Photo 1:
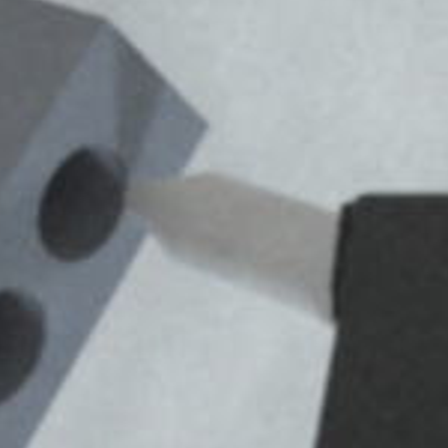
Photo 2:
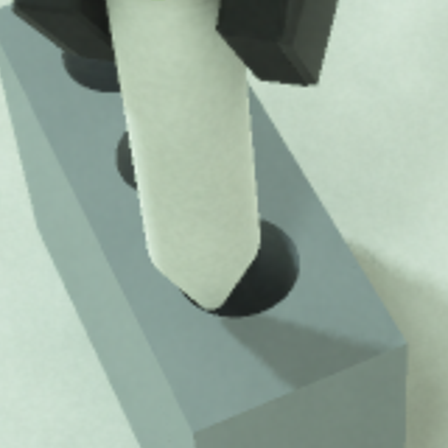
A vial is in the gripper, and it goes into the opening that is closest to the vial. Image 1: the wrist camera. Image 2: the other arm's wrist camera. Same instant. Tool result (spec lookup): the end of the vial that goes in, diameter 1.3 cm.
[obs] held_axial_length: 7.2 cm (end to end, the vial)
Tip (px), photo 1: (132, 195)
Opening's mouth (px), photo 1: (84, 203)
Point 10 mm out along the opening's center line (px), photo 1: (144, 226)
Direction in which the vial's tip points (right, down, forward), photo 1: [-0.85, -0.25, 0.47]
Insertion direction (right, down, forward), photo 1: [-0.85, -0.25, 0.47]
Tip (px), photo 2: (211, 298)
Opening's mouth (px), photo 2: (237, 265)
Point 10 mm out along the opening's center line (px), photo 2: (232, 215)
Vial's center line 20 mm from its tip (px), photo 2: (198, 194)
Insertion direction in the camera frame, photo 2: [0.01, 0.65, 0.76]
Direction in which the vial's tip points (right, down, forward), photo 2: [0.01, 0.65, 0.76]
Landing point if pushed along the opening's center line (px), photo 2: (212, 306)
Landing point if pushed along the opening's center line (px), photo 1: (122, 191)
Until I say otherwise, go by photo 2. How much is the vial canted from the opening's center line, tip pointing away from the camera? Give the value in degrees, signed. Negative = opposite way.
0.0
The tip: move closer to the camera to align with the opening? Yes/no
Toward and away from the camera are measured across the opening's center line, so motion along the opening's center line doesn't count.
No
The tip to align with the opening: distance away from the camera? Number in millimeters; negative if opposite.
5.7
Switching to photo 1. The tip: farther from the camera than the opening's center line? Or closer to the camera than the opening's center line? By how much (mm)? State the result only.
6.0 mm farther
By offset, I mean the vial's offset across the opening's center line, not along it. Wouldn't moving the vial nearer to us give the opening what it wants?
Yes
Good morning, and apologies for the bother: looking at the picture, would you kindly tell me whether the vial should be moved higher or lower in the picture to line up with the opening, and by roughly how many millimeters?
Lower, by 3.0 mm
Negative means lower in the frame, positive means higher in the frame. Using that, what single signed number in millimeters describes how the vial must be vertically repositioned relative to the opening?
-3.0 mm
